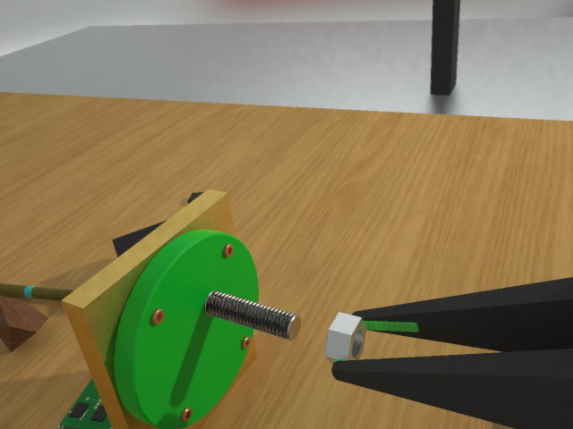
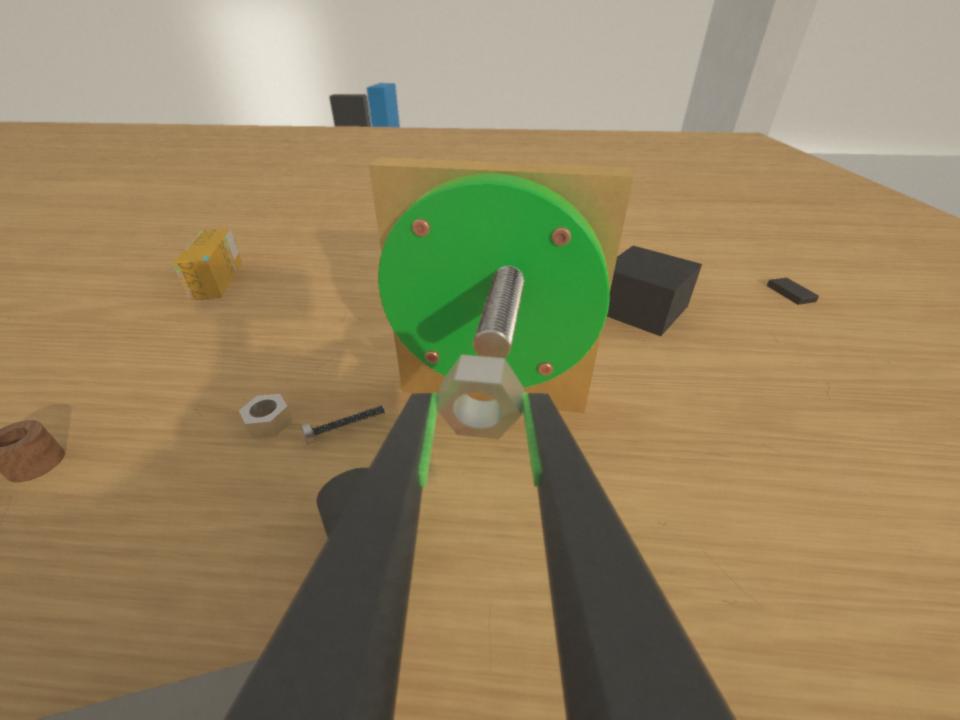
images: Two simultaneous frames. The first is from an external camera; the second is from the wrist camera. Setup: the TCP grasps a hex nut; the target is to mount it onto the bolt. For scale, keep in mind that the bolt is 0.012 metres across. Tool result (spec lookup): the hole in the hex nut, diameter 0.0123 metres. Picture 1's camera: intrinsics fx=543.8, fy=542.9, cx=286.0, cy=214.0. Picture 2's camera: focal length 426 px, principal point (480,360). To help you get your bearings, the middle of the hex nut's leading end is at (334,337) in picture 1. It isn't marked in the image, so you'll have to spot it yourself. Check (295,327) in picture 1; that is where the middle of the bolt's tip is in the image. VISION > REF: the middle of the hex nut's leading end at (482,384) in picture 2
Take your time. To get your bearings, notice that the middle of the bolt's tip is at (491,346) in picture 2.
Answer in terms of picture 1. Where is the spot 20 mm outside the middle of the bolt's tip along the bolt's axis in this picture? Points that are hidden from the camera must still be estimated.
(337,340)
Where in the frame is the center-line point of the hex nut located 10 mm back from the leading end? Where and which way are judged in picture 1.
(357,343)
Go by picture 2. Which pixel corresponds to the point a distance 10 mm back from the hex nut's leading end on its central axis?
(477,410)
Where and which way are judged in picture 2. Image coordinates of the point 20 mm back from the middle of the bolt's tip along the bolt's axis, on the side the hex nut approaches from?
(480,389)
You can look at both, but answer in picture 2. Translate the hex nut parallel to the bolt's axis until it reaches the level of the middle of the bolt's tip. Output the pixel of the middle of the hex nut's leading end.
(493,344)
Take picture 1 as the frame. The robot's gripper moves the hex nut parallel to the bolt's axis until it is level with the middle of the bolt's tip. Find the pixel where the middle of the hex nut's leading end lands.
(295,325)
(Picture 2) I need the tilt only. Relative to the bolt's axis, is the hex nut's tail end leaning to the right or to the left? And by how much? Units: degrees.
Right, 1.9°
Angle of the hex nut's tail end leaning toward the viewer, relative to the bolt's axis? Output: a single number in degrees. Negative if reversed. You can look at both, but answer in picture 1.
-1.4
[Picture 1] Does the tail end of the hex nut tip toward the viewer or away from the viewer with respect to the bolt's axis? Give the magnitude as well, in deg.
Away, 1.4°
